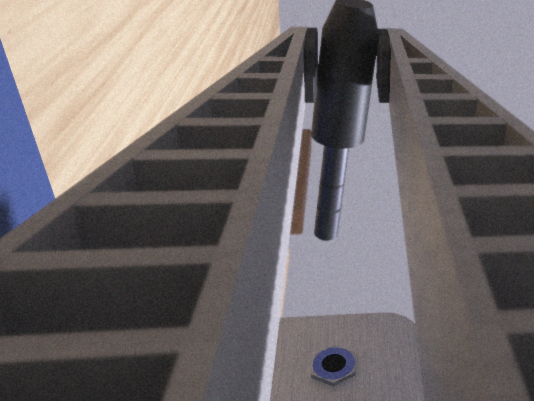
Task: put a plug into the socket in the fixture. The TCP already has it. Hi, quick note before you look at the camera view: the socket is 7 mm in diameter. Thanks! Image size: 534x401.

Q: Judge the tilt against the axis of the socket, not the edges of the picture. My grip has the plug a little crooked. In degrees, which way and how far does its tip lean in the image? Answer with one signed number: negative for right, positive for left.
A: 6°

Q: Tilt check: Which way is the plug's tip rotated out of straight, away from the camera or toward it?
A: The tip is rotated 2° away from the camera.

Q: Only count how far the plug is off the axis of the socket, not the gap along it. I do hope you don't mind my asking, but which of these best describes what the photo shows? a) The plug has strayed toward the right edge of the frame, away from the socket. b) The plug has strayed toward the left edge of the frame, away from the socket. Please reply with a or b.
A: b

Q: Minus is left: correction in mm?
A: 2 mm

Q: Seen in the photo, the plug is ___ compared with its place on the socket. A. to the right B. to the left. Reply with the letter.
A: B

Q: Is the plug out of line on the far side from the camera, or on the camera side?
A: On the far side from the camera, 3 mm.
